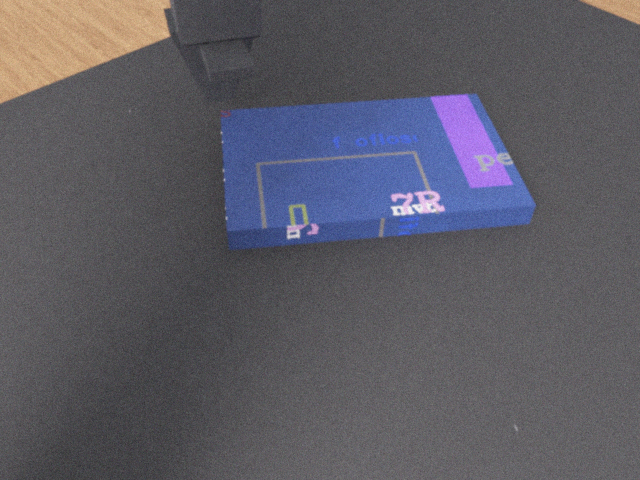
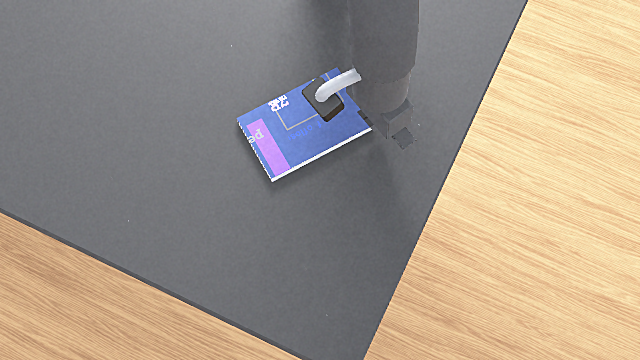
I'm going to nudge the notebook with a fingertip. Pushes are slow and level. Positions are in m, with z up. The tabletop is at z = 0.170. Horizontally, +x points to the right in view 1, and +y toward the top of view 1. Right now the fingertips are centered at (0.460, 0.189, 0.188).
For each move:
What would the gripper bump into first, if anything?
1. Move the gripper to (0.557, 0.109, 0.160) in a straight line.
The notebook
